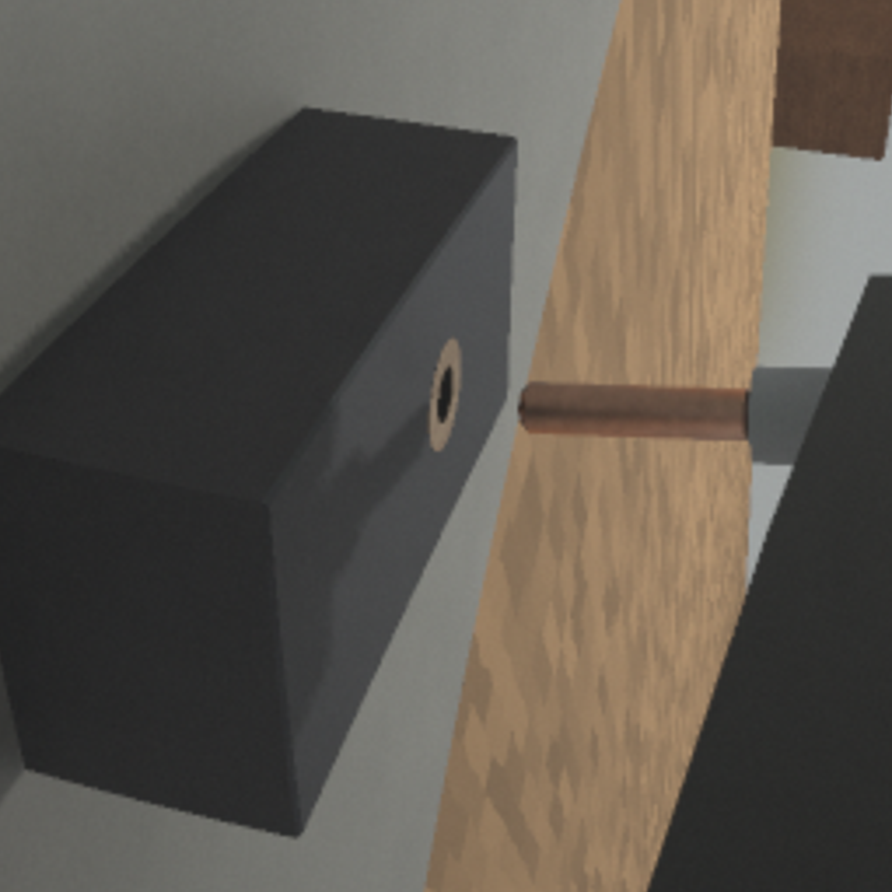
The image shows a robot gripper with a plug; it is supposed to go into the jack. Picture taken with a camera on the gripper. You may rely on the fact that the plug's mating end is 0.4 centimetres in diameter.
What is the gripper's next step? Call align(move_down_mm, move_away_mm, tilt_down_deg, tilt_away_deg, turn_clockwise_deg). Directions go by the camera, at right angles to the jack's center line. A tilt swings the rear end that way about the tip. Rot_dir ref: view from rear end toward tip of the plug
align(0.0, -0.1, 6, 5, 0)

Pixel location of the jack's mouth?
[444, 395]

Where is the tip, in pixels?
[523, 407]

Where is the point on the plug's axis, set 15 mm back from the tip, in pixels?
[715, 414]

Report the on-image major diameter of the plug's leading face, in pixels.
36 px

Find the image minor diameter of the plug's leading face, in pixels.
9 px

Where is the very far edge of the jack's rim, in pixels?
[451, 396]

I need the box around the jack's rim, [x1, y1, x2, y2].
[436, 365, 452, 423]

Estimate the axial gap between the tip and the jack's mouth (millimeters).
6 mm

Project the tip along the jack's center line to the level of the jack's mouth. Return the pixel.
[445, 394]
